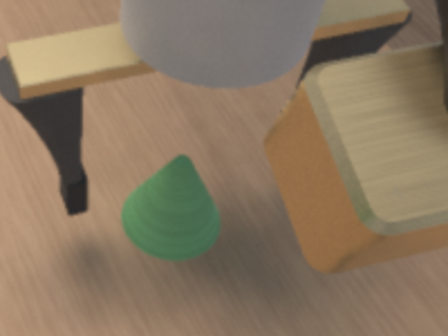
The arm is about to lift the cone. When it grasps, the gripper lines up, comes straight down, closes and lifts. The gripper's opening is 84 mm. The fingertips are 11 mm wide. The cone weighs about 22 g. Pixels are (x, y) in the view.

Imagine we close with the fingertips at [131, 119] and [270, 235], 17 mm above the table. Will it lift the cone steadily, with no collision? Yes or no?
No
